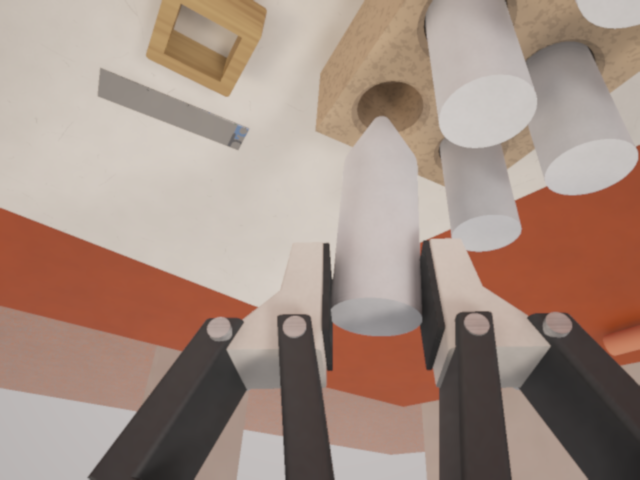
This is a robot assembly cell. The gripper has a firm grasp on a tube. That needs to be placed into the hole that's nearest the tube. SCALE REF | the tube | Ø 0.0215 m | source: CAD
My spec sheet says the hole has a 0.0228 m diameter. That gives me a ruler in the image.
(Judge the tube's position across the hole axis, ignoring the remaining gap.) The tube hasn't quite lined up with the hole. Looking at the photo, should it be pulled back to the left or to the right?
It should be pulled back to the right.

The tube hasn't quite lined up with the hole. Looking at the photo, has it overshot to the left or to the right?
It has overshot to the left.

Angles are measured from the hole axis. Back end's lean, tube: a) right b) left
b

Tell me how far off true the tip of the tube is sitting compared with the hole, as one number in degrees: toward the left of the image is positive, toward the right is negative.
-3°

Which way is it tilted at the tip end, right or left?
right

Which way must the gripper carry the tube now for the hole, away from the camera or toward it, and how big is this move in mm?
Away from the camera, 5.6 mm.

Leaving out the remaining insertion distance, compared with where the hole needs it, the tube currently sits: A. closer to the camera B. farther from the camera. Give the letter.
A
